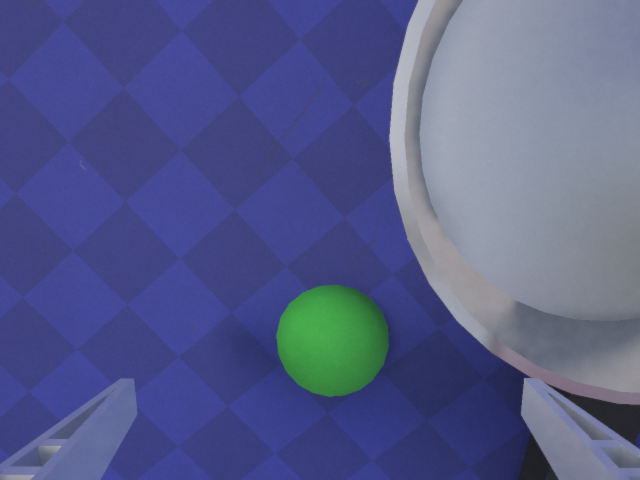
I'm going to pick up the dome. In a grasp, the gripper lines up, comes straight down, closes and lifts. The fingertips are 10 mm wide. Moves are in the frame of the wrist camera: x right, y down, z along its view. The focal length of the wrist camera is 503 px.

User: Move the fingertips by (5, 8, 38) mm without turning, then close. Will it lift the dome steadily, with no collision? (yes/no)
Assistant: no

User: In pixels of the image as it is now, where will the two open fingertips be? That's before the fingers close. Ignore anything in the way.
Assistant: (194, 384) and (488, 384)

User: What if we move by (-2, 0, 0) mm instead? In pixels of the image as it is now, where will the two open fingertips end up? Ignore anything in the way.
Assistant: (129, 396) and (516, 396)

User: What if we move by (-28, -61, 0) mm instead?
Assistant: (19, 140) and (405, 137)

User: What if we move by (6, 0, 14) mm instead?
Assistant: (176, 380) and (522, 380)
